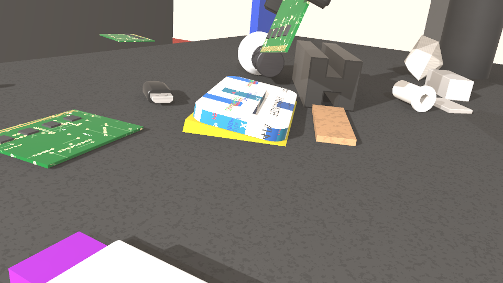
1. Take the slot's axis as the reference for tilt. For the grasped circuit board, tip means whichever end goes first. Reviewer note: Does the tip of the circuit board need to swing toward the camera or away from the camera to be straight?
The tip needs to swing 15° away from the camera.

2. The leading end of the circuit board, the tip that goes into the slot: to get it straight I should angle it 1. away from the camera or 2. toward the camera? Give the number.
1

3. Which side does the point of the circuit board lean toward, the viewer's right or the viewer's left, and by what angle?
The viewer's left, 11°

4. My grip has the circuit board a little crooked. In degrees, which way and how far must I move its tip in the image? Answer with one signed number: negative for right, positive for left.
-11°

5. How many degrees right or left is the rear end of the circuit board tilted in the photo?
11° right.

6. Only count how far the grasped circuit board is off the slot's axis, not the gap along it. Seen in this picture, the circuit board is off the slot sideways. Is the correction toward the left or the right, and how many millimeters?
Toward the right, 1.5 mm

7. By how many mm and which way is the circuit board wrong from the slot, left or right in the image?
1.5 mm left

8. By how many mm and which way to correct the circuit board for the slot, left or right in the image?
1.5 mm right
